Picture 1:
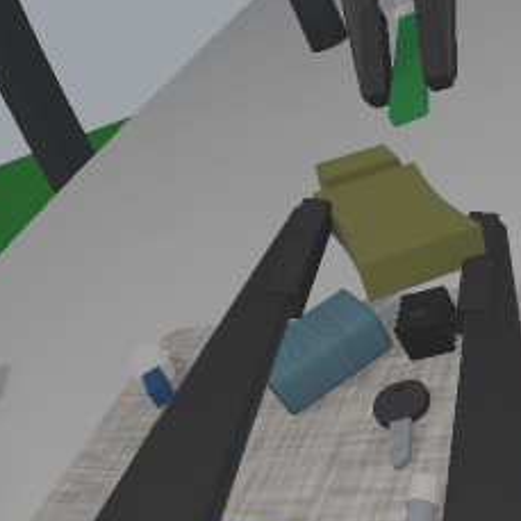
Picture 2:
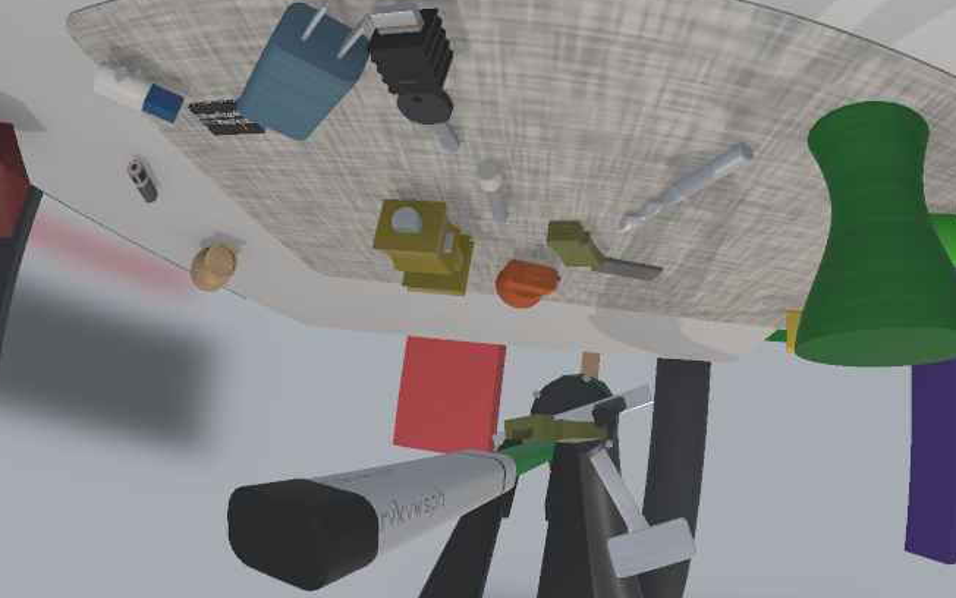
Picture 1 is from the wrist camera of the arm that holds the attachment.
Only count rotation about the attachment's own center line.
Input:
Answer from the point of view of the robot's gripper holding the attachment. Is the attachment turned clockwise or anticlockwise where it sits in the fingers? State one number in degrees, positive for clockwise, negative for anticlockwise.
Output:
-13
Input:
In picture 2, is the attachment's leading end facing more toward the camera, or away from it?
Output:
Toward
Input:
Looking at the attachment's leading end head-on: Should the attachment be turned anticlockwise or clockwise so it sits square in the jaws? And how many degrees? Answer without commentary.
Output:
13 deg anticlockwise
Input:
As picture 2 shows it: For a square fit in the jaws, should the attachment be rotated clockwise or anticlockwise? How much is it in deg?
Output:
13 deg anticlockwise
